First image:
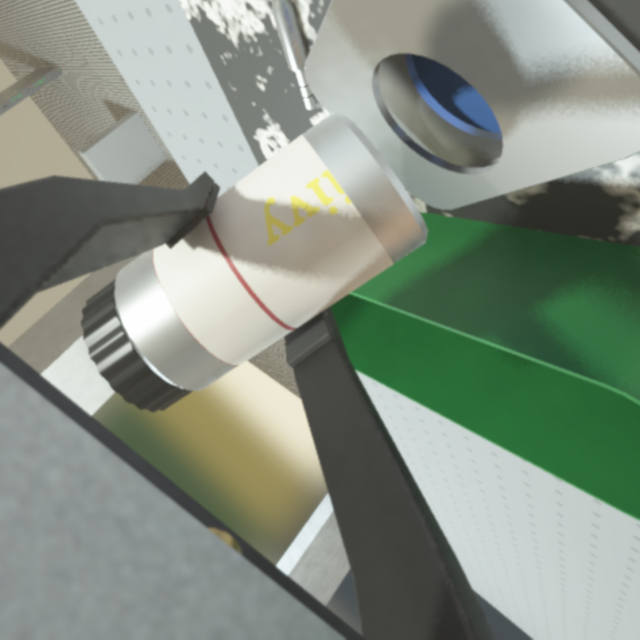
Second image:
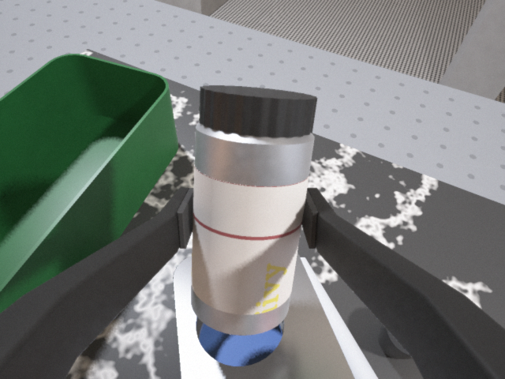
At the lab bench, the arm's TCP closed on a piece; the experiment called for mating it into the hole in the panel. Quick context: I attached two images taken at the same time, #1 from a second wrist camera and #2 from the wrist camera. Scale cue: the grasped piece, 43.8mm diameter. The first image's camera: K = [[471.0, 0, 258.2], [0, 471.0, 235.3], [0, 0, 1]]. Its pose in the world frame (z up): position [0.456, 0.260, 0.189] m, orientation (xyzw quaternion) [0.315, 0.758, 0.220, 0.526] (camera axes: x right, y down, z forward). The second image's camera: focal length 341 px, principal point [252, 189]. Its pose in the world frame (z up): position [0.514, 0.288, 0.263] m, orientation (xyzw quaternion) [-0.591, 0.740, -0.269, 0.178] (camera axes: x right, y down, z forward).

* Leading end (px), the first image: [383, 173]
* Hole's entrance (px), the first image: [431, 118]
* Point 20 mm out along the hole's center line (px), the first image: [386, 164]
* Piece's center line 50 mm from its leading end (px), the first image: [239, 274]
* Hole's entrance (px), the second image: [240, 320]
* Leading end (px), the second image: [239, 302]
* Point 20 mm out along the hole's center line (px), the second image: [239, 298]
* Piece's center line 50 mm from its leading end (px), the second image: [249, 199]
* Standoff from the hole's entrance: 24.8 mm
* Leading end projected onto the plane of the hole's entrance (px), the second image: [241, 329]
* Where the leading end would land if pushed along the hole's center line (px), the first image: [441, 113]
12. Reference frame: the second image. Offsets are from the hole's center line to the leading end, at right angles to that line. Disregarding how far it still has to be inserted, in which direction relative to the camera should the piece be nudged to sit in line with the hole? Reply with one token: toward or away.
away
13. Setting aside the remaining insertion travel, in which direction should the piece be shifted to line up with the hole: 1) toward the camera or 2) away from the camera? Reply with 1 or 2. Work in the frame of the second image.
2
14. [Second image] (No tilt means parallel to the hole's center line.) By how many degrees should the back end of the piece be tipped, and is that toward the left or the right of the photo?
6°, toward the left.
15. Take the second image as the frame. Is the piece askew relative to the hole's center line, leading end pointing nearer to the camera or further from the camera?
Nearer
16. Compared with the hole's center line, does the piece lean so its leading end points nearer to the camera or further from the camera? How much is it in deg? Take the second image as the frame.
Nearer, 19 degrees
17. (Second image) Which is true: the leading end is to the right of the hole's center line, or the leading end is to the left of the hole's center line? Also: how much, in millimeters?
Right, 0.3 mm
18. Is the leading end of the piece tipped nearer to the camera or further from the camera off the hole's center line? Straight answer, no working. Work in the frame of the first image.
Nearer
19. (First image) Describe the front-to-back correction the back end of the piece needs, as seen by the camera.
Leaning toward the camera
